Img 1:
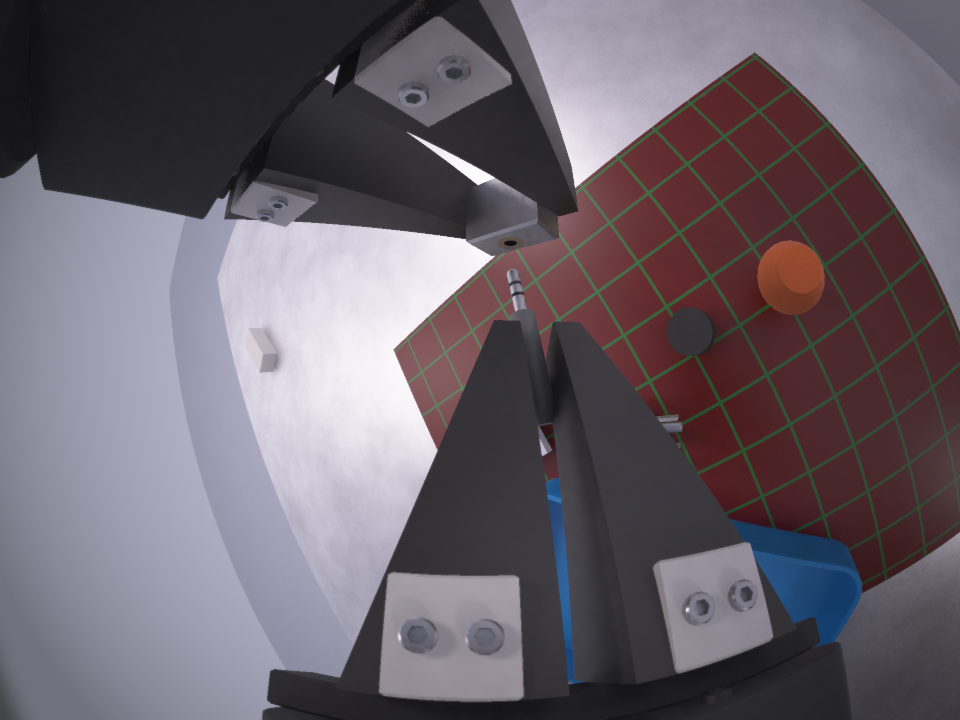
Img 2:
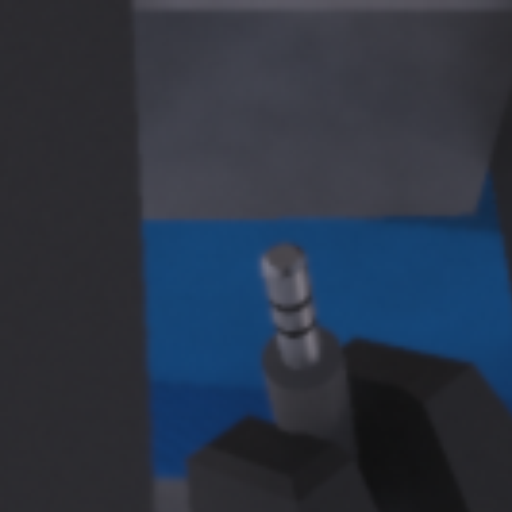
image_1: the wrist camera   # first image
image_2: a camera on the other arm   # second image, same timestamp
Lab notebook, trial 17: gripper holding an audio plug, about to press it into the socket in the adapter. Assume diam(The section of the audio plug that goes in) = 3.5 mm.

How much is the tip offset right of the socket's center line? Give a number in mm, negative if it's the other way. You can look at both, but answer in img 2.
2.0
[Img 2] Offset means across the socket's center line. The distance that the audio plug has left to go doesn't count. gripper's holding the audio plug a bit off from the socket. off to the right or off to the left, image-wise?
to the right
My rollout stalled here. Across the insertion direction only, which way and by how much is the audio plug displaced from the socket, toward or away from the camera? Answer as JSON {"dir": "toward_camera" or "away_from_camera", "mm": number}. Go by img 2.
{"dir": "toward_camera", "mm": 1.7}
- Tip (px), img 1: (512, 271)
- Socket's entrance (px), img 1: (510, 243)
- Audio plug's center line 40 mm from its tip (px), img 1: (541, 405)
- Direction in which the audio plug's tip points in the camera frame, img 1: [-0.16, -0.94, 0.29]
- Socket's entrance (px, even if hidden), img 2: (272, 147)
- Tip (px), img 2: (283, 256)
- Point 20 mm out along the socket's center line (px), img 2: (249, 308)
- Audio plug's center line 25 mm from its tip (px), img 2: (314, 423)
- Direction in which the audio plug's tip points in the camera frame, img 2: [-0.22, -0.74, -0.63]
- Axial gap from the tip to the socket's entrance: 10.4 mm
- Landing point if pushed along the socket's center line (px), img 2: (297, 168)
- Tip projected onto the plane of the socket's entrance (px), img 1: (511, 239)
